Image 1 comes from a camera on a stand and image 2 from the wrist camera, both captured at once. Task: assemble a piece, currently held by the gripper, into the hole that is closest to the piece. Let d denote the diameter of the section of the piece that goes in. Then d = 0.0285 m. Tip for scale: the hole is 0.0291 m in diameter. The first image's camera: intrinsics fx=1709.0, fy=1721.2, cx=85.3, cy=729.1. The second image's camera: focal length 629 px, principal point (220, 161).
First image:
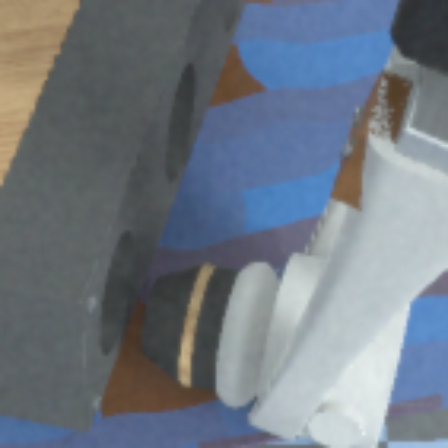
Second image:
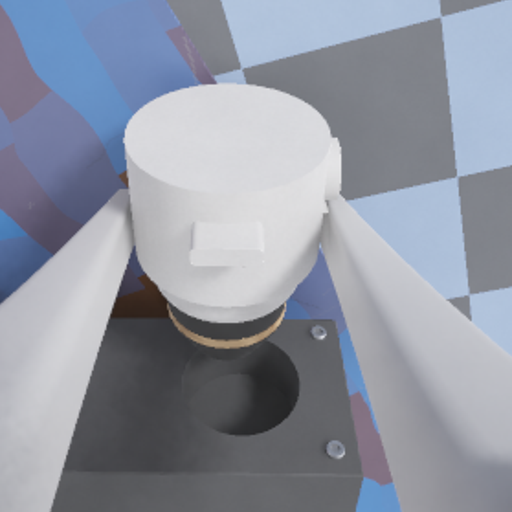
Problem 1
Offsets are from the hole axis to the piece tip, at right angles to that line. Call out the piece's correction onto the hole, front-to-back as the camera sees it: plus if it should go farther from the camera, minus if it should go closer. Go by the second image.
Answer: -9.6 mm

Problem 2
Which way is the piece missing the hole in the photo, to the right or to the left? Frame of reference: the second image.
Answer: It's missing it to the left.

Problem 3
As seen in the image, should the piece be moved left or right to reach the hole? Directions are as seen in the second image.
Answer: Right
